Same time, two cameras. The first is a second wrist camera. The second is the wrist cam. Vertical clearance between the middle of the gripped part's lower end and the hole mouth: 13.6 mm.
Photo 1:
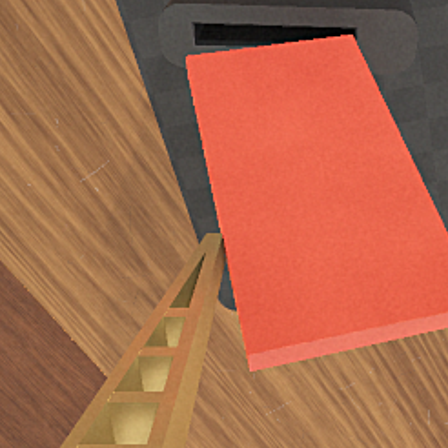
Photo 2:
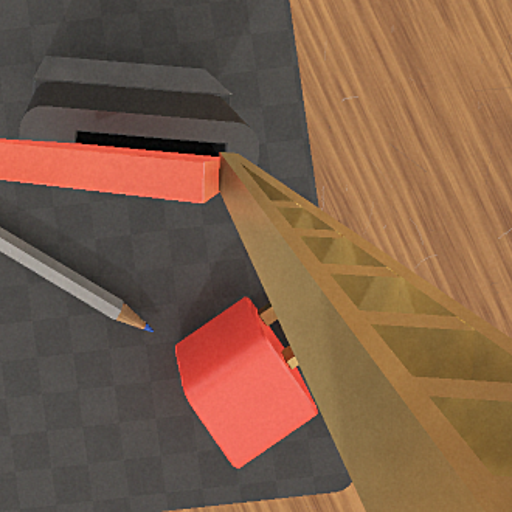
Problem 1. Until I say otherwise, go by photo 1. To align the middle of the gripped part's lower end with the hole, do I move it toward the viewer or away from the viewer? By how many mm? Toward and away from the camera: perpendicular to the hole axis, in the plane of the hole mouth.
0 mm
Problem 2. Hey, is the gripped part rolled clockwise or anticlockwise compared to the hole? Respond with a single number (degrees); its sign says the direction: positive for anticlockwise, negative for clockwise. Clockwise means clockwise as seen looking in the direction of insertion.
2
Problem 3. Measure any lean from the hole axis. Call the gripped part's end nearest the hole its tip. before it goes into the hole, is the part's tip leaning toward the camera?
yes
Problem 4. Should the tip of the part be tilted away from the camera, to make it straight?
Yes
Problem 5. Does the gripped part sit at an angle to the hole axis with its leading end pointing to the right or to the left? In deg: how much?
left, 19°
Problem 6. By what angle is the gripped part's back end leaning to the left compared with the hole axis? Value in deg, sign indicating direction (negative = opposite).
-19
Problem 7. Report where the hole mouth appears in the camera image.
[274, 37]
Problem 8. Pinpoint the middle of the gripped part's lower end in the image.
[271, 53]
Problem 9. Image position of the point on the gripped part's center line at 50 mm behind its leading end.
[312, 173]
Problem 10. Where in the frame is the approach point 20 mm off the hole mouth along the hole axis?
[269, 61]
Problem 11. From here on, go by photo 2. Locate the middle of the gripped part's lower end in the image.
[154, 161]
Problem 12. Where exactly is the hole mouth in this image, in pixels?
[150, 148]
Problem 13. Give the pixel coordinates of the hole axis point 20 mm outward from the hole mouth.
[156, 168]
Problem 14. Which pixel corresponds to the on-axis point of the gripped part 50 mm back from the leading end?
[118, 163]
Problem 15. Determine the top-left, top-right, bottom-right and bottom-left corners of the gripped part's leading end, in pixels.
[79, 143], [235, 158], [235, 180], [78, 164]
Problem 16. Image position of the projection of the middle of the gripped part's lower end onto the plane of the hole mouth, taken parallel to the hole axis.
[150, 148]
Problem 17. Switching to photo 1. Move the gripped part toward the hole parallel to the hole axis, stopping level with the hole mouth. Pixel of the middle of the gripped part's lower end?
[274, 37]
